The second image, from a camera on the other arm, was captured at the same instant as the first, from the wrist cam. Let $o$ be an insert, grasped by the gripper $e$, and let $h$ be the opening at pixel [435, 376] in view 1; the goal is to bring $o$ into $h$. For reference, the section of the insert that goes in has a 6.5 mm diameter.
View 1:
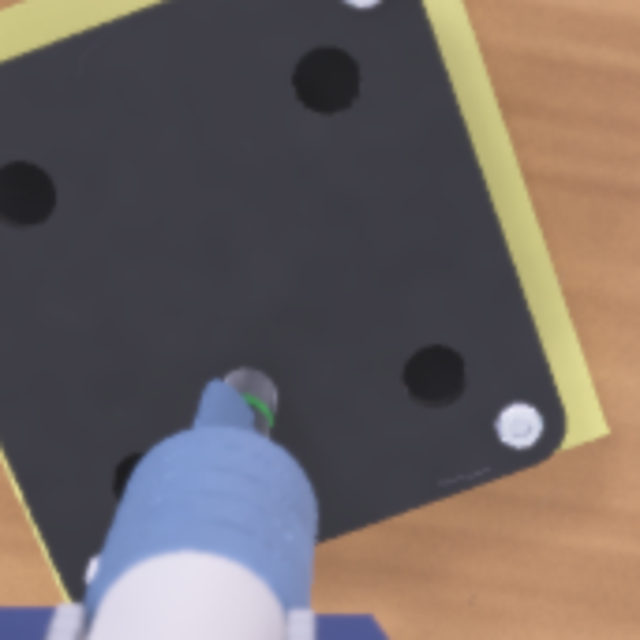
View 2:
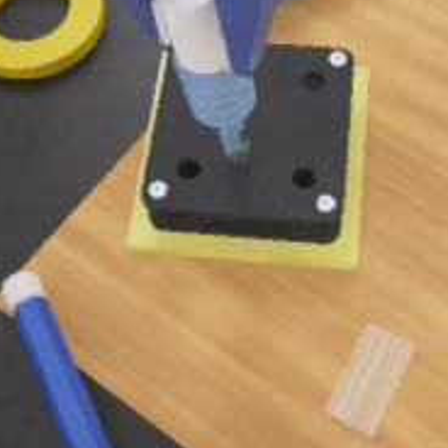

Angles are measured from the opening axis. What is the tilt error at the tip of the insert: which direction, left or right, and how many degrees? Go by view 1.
Right, 4°

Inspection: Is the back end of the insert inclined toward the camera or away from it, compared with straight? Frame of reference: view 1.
The back end is inclined 4° away from the camera.

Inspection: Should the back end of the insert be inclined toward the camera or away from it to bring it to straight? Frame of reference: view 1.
The back end should be inclined 4° toward the camera.

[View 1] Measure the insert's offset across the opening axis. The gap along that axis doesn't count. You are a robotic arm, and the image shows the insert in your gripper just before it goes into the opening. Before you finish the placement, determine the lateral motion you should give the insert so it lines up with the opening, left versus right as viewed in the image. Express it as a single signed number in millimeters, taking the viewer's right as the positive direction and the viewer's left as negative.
+21.1 mm

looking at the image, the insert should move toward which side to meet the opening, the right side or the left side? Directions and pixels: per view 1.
the right side
